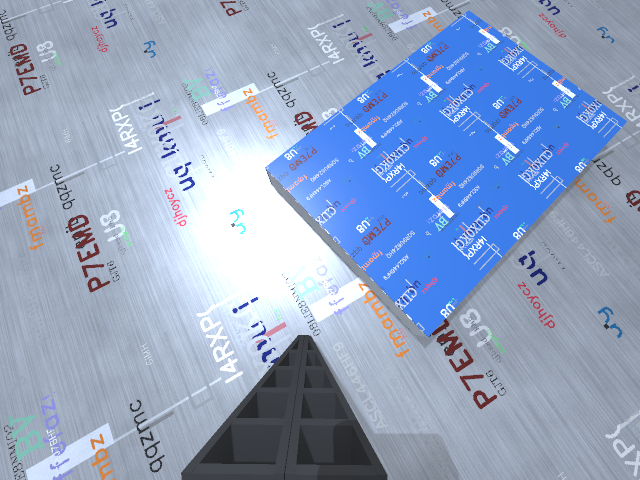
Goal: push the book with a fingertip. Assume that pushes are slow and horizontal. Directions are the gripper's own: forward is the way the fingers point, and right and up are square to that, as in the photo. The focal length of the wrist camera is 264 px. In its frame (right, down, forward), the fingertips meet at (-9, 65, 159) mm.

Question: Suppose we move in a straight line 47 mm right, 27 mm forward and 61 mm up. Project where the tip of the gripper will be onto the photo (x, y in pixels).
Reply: (377, 242)

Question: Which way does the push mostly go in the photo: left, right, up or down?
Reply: up

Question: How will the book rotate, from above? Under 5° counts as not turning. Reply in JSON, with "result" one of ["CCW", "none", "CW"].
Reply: {"result": "none"}

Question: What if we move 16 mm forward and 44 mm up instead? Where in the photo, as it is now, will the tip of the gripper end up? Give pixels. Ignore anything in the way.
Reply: (306, 271)

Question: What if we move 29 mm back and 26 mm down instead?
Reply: (301, 426)
